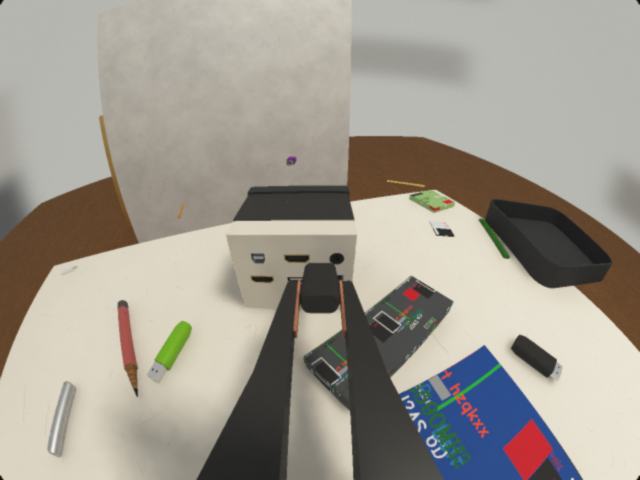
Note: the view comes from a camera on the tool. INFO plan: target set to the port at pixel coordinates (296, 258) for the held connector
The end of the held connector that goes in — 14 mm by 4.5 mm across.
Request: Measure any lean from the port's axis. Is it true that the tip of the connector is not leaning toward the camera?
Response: Yes
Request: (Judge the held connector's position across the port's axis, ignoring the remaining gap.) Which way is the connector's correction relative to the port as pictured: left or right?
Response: Left
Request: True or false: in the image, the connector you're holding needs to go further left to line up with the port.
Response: True
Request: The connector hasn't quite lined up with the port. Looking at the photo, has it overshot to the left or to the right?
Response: It has overshot to the right.
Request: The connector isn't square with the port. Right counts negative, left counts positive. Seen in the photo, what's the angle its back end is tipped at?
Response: 2°
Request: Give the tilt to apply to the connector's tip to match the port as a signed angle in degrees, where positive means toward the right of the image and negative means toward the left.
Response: -2°
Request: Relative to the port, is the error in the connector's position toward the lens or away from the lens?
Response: Toward the lens
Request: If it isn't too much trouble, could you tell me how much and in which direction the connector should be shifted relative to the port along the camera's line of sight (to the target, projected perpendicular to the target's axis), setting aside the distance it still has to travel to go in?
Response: 1.6 mm away from the camera
